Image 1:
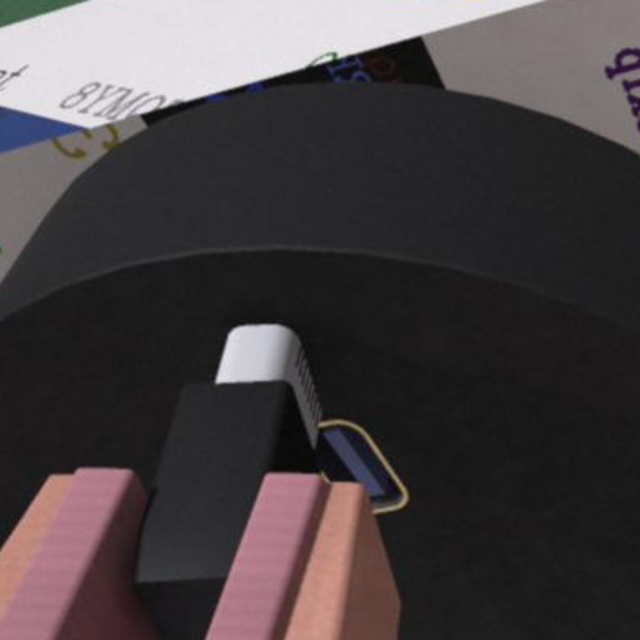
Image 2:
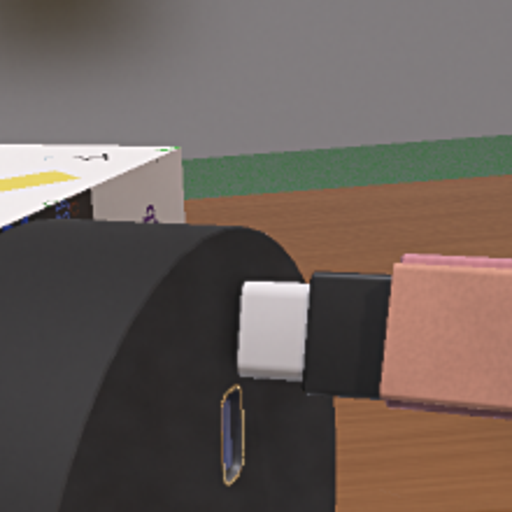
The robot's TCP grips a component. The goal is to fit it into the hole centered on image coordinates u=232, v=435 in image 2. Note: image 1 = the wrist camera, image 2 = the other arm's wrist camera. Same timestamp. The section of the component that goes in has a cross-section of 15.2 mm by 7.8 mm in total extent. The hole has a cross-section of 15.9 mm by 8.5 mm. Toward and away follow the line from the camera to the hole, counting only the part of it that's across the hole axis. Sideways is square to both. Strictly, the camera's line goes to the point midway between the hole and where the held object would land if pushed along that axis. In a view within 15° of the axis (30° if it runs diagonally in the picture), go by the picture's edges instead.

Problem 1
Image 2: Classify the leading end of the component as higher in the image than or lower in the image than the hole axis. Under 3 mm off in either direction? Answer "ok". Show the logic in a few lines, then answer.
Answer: Tip at (245, 329), hole at (232, 435)
Gap along the axis ≈ 2.5 mm
Pushed straight in, it lands at (230, 327)
Its miss has a component of 106.7 px up in the image
Scale that way ≈ 6.07 px/mm
Offset = 106.7 / 6.07 = 17.6 mm
Answer: Higher
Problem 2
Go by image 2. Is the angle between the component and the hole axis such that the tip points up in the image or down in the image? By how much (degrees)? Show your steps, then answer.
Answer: Tip at (245, 329)
20 mm back along its center line: (367, 336)
If it were straight, that would be at (363, 338)
The difference has a component of 3.1 px up in the image
At about 6.52 px/mm, that's 3.1 / 6.52 = 0.5 mm
Its rear end leans asin(0.5 / 20) = 1° that way, so its tip points down in the image
Answer: 1 degree down
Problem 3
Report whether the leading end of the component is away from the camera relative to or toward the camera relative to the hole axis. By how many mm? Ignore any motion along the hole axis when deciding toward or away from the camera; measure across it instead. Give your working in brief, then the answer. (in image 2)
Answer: Image 2: tip at (245, 329), hole at (232, 435)
Image 1: tip at (276, 376), hole at (353, 468)
Let g be the gap along the axis, d the offset away from image 2's camera, and s the offset downward in image 2
s ≈ -17.6 mm
In image 2 it looks -0.1 mm out along the axis: 0.93 g + 0.36 d + 0.02 s = -0.1
In image 1 it looks -11.1 mm across the axis (right is positive): 0.95 d + 0.31 s = -11.1
Solving: g = 2.6 mm, d = -5.9 mm
Answer: 5.9 mm toward
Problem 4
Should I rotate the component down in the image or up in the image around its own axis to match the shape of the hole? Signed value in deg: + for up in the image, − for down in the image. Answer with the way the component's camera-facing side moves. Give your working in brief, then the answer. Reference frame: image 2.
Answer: Across its tip, its midline runs from (242, 376) to (248, 281)
Matched to the hole, that would run from (245, 373) to (244, 282)
So it's rolled about 17° up in the image
Answer: -17
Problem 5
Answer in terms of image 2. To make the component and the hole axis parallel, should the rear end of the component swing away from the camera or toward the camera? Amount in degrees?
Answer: 6 degrees toward
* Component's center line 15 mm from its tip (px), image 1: (255, 469)
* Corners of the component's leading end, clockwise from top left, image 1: (222, 325), (294, 322), (325, 422), (259, 425)
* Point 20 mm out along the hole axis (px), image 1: (316, 593)
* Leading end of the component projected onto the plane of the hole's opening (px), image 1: (282, 361)
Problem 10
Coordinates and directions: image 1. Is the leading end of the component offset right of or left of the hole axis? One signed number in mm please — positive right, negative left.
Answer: -11.8
